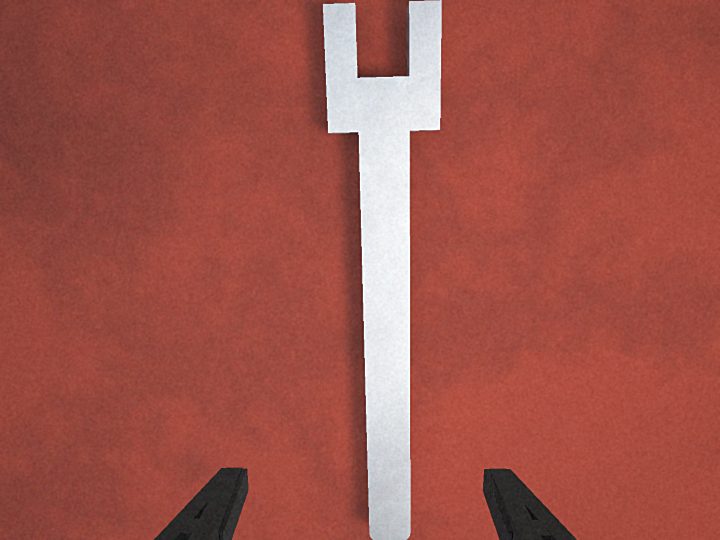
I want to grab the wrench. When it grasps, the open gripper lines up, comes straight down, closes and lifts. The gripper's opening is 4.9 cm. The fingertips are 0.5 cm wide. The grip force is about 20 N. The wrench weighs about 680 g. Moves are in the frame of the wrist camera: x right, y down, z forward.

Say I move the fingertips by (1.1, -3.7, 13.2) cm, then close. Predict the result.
It's held firmly, and lifts cleanly.

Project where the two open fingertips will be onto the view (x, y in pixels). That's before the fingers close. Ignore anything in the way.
(334, 284) and (436, 284)

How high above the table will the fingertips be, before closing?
0.7 cm
